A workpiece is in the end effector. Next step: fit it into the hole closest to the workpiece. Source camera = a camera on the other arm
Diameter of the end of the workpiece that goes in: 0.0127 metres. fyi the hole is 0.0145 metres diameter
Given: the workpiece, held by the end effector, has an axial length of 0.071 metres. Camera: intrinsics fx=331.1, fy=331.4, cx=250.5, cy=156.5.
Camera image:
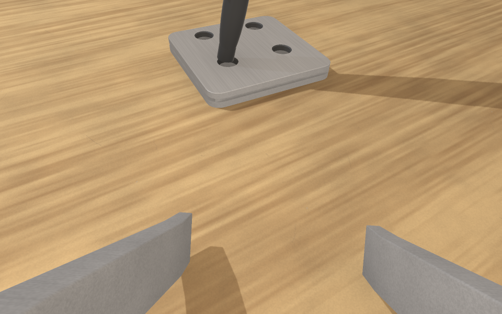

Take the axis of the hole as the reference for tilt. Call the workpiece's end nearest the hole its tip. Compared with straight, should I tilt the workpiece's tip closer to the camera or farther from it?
Farther from the camera.

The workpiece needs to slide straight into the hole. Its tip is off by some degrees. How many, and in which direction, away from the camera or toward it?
5 degrees, toward the camera.

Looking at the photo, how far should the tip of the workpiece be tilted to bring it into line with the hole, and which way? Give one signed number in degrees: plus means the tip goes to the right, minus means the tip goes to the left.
11°

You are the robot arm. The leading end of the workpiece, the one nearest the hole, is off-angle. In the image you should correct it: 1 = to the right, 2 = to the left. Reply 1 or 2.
1

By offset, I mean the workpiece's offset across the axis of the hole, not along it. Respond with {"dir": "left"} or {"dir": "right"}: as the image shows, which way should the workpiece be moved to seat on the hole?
{"dir": "right"}
